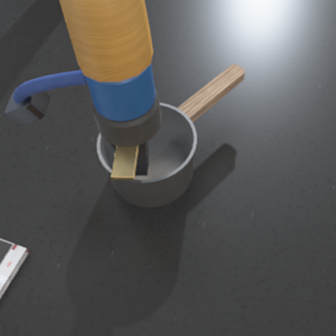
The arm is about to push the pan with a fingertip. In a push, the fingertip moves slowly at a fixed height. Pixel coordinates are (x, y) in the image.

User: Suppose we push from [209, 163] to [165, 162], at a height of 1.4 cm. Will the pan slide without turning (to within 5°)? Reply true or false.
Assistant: true
